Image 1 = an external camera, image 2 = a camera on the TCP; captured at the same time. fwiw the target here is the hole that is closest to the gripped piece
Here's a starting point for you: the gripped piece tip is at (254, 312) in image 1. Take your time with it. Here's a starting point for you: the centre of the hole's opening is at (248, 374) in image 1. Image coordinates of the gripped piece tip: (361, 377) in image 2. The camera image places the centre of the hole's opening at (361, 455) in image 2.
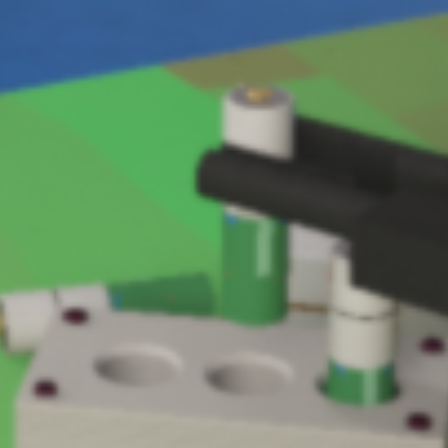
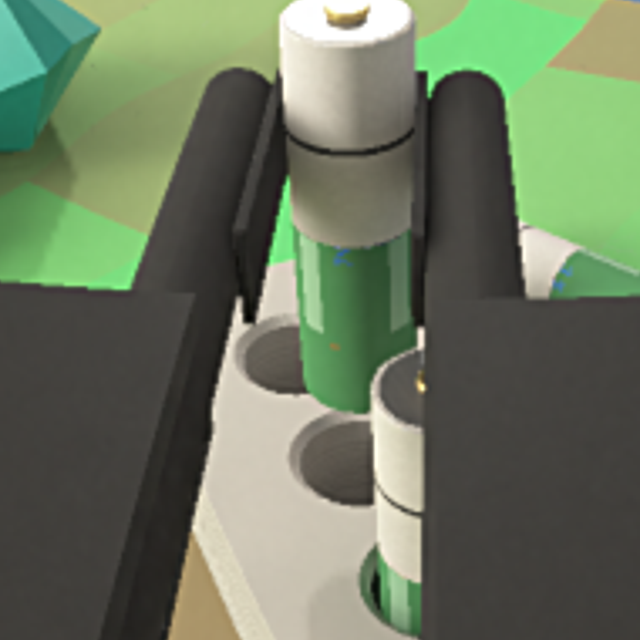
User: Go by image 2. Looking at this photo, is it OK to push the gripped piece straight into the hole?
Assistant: Yes. It's lined up and straight, so slide it straight in.
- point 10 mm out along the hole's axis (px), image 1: (249, 333)
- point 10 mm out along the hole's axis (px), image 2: (358, 401)
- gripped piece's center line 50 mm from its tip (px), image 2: (347, 14)
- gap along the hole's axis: 14.9 mm
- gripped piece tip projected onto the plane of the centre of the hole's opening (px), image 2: (365, 459)
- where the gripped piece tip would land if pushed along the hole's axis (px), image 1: (252, 374)

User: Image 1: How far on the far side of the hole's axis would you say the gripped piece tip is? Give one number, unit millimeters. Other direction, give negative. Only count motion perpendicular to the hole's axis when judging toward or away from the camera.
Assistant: 0.1

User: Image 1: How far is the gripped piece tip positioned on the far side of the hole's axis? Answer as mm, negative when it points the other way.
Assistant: 0.1
